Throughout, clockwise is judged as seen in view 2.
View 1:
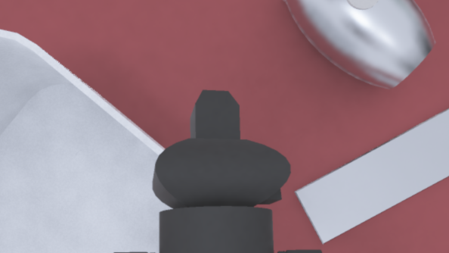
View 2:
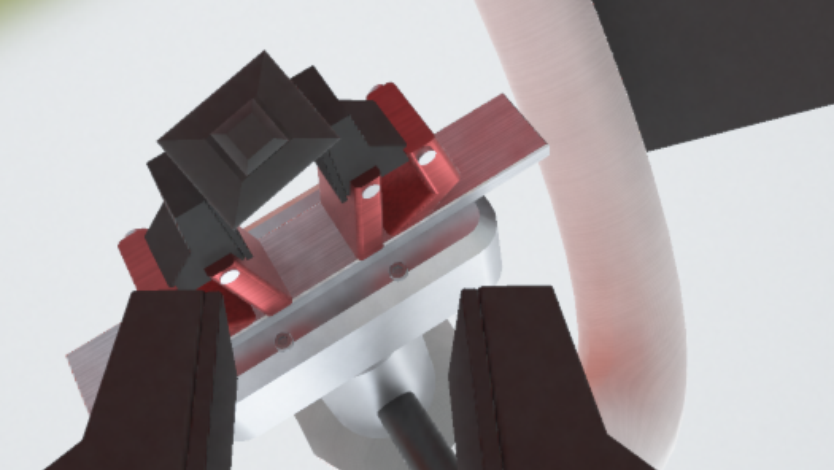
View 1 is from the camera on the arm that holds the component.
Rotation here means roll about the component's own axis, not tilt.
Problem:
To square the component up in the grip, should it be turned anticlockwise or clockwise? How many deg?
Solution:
Clockwise, 9.9 degrees
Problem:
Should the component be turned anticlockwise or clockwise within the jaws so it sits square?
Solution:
Clockwise
